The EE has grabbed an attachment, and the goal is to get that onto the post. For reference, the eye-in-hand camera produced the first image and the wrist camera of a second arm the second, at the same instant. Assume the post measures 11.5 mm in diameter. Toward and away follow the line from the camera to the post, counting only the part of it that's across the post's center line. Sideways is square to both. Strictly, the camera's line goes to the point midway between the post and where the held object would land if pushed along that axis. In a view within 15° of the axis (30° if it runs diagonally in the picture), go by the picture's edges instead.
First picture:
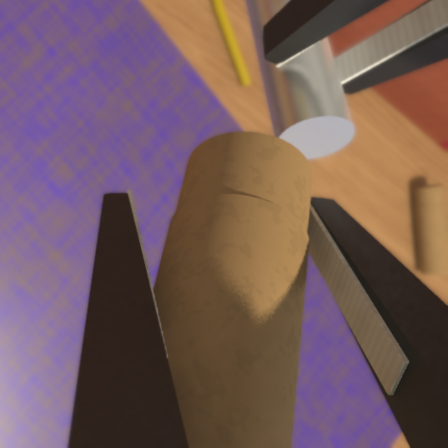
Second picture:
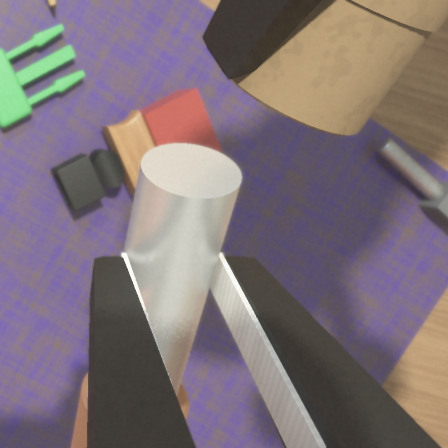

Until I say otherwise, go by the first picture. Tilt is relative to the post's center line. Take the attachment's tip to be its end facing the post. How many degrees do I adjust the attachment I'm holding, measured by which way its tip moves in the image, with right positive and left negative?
-13.1°

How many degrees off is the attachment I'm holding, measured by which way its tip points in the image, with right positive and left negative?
13.1°

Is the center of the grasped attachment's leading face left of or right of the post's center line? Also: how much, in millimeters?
left, 10.4 mm

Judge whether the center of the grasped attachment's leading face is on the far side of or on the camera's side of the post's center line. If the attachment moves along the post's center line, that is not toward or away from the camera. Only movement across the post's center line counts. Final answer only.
camera's side

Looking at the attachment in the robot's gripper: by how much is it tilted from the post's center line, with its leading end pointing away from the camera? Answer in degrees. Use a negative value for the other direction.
+13.6

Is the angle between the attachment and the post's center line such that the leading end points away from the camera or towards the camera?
away
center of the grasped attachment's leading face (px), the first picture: (247, 173)
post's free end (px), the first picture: (315, 138)
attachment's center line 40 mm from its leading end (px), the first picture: (204, 423)
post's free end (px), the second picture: (191, 169)
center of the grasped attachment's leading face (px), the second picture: (286, 93)
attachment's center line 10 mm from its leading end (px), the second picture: (339, 10)
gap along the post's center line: 7.1 mm
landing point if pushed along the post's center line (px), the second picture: (269, 146)
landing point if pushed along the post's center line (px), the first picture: (240, 135)
